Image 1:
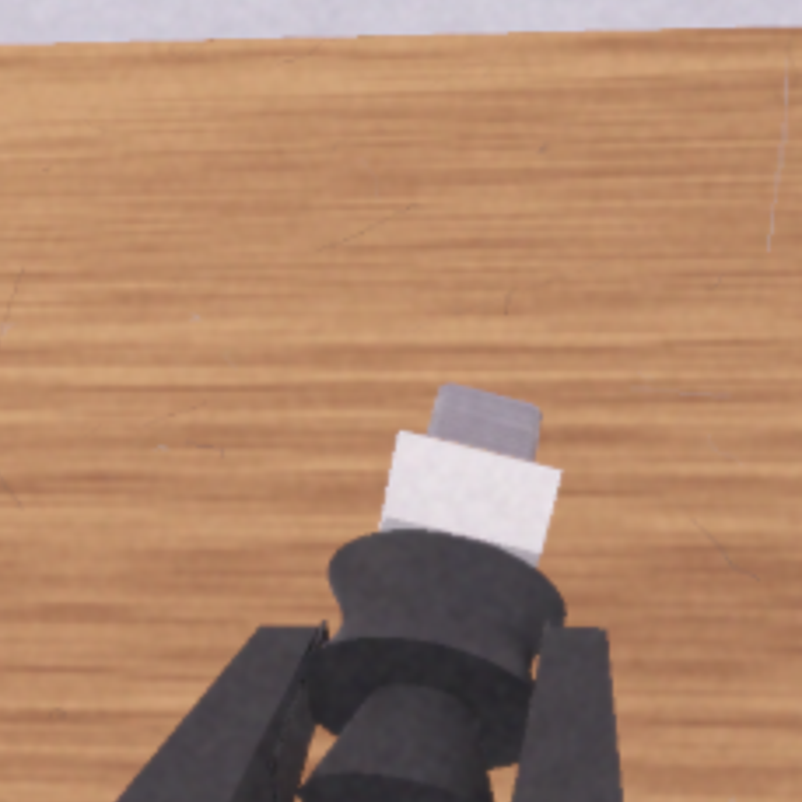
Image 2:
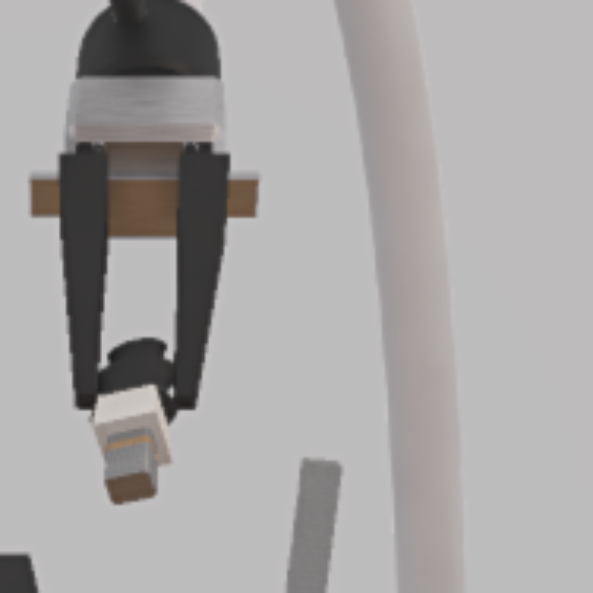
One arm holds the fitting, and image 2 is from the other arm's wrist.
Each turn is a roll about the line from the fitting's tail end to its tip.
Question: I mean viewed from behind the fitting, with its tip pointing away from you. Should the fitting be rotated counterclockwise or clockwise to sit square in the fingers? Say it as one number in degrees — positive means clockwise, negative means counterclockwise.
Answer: -16
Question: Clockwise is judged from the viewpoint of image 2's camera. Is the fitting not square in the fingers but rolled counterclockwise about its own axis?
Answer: yes
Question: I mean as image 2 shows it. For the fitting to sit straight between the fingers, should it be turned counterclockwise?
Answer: no
